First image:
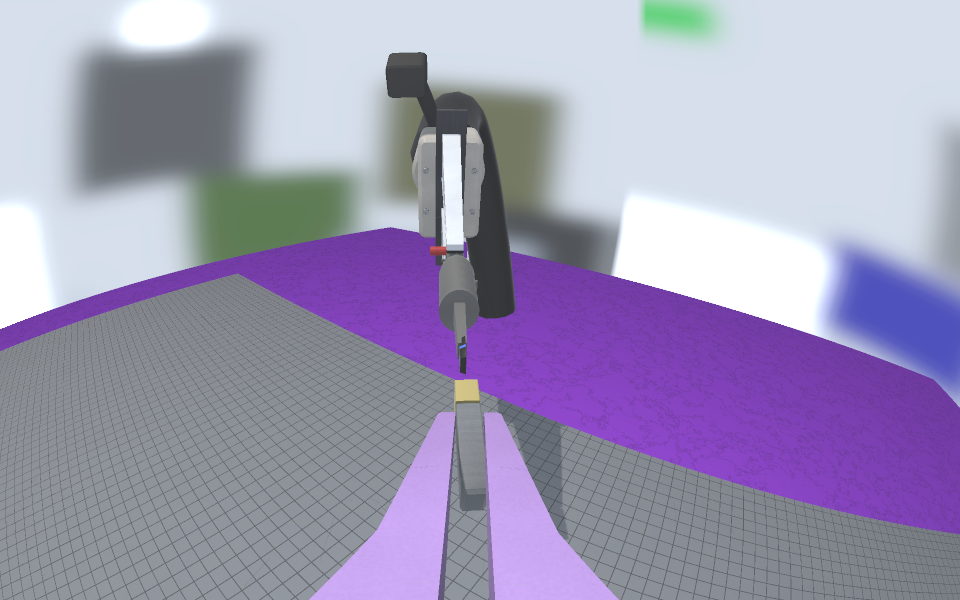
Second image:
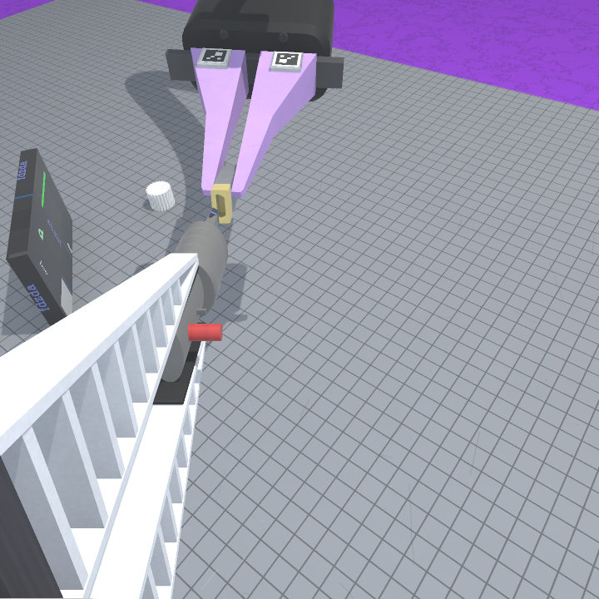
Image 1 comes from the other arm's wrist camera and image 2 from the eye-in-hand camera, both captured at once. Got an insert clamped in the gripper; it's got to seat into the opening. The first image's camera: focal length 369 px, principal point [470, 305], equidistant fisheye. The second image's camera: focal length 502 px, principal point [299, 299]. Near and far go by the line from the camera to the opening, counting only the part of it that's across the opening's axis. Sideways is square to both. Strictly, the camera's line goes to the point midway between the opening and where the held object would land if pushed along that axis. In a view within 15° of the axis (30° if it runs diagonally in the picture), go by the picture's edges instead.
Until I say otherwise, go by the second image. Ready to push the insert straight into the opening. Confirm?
Yes. It's lined up and straight, so slide it straight in.
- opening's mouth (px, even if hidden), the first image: [465, 394]
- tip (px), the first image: [463, 365]
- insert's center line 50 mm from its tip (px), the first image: [457, 287]
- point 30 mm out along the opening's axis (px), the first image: [460, 335]
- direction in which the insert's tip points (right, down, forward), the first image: [0.07, 0.62, -0.79]
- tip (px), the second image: [216, 218]
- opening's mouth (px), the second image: [220, 207]
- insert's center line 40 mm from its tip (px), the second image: [200, 260]
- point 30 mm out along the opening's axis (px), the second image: [210, 234]
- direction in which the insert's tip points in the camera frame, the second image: [0.00, -0.52, 0.86]
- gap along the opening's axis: 13 mm
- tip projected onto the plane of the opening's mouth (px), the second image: [220, 207]
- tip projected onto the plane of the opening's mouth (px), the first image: [465, 394]
